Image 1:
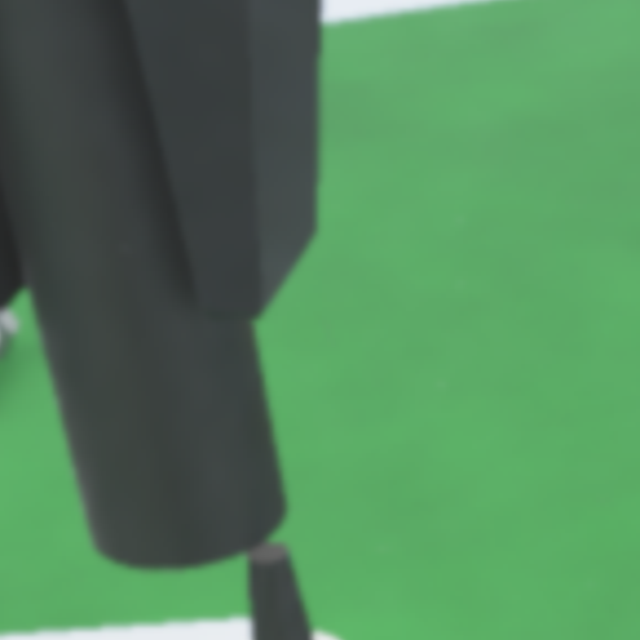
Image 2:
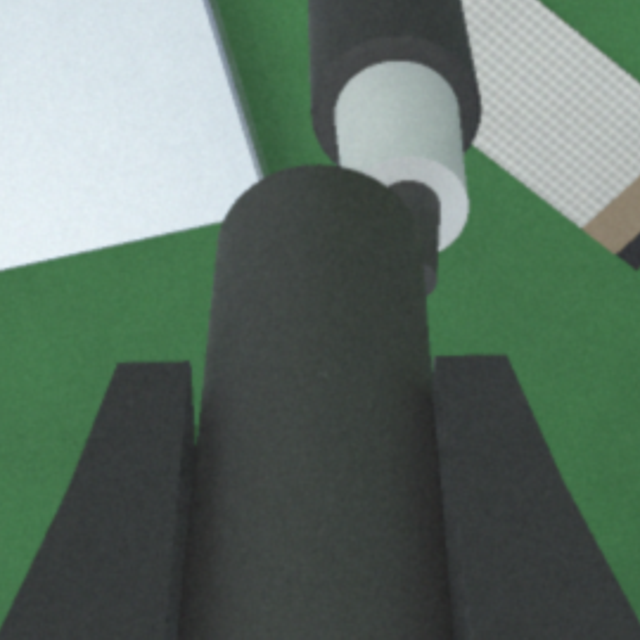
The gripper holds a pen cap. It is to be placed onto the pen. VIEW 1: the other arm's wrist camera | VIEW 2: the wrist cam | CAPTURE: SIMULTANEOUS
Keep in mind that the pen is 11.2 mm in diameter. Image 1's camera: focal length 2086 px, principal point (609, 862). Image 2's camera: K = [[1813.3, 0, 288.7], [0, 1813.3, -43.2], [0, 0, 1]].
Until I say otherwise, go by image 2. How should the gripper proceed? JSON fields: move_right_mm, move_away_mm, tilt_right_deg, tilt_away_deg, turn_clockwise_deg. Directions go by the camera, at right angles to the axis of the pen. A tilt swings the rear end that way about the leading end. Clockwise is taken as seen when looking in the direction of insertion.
{"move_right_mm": 7.2, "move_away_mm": 3.7, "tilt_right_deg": 1, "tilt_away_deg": 0, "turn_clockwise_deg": 0}

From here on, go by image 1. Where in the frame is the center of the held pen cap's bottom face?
(190, 523)

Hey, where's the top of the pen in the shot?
(267, 551)

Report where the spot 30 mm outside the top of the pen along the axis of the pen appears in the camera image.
(202, 166)

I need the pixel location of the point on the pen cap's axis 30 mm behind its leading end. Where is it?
(107, 144)

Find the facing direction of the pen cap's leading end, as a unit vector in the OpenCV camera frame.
[0.07, 0.79, 0.60]

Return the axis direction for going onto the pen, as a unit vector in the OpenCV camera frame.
[0.05, 0.79, 0.61]

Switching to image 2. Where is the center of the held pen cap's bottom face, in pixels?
(319, 250)

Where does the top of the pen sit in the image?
(415, 281)

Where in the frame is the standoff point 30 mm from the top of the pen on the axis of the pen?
(447, 560)

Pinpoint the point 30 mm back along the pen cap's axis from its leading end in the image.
(316, 526)

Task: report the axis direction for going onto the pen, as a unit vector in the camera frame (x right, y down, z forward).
[0.00, -0.42, 0.91]

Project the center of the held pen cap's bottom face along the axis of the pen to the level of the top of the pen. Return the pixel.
(319, 247)

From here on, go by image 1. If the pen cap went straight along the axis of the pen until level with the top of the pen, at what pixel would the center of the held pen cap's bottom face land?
(191, 527)

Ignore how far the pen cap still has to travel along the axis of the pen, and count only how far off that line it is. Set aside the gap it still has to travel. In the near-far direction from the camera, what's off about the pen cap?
It's too far from the camera.

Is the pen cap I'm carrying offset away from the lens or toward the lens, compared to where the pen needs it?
It's offset away from the lens.

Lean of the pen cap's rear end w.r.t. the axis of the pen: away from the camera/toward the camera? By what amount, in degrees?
away, 0.6°

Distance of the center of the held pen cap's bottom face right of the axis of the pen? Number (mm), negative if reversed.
-5.5
